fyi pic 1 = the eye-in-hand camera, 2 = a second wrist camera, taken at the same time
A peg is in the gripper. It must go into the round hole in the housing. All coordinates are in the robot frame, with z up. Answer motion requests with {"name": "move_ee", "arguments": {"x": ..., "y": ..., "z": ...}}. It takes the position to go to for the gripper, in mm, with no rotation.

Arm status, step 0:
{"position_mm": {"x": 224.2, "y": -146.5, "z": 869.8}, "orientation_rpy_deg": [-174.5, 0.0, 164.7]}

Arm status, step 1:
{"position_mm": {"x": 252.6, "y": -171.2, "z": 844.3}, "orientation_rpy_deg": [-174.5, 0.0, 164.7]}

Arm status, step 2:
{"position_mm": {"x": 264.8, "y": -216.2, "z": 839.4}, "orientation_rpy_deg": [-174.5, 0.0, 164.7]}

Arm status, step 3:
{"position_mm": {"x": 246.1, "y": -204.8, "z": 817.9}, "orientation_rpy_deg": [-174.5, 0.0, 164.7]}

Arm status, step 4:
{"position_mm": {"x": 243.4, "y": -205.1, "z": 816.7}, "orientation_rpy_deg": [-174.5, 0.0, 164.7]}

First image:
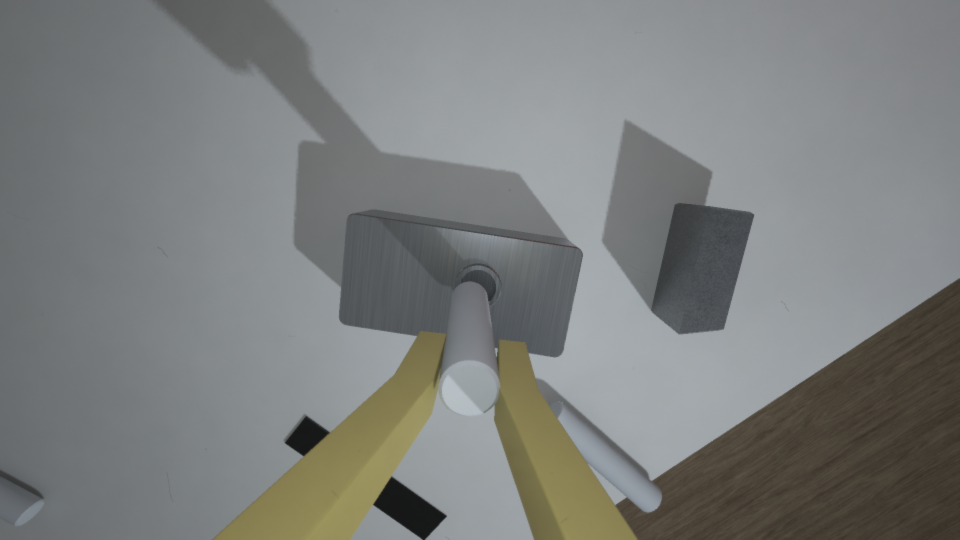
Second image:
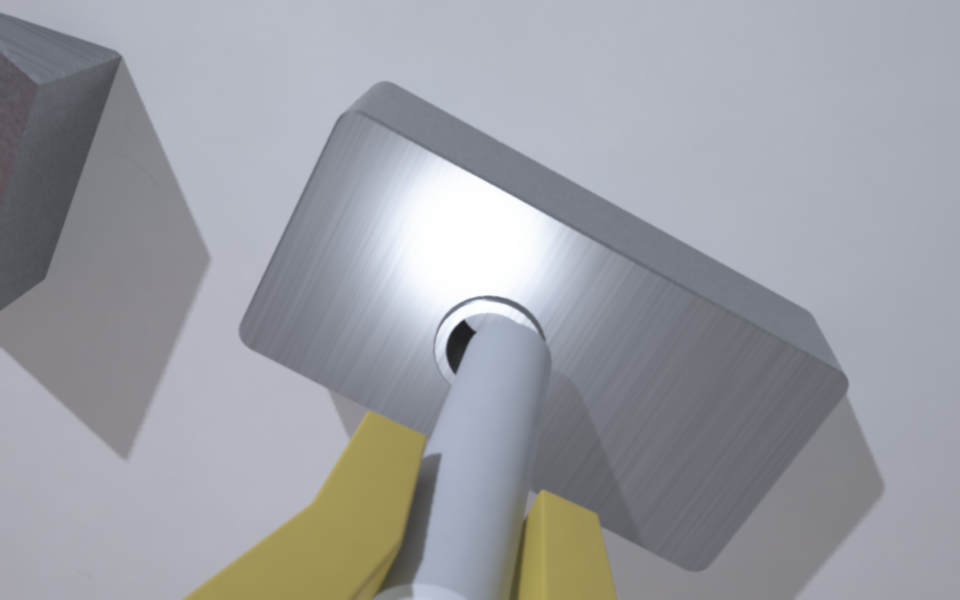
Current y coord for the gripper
-205.1 mm
